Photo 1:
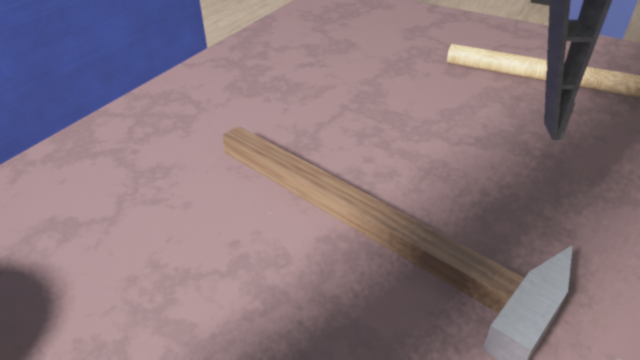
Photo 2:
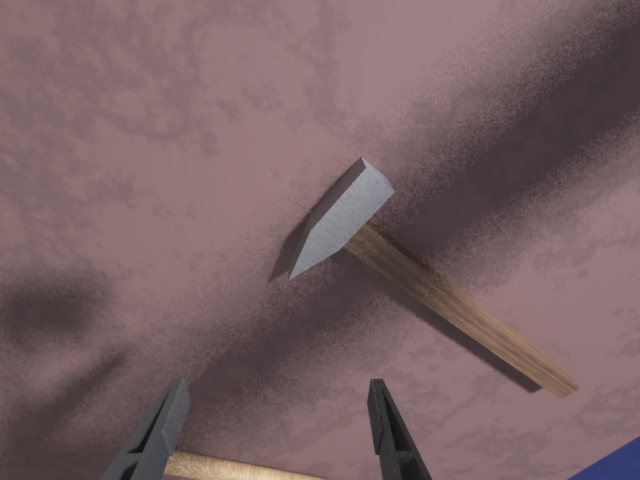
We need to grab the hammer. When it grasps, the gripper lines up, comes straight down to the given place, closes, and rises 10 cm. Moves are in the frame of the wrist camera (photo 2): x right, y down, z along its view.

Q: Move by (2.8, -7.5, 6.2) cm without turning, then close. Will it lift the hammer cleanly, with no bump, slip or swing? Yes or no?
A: Yes

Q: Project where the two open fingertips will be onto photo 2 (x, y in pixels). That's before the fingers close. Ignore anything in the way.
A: (284, 202) and (402, 204)

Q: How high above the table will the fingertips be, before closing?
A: 1.3 cm

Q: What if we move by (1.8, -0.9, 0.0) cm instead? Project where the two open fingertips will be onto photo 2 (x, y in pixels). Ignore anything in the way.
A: (237, 366) and (417, 367)

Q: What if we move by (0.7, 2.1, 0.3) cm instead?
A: (210, 444) and (386, 443)
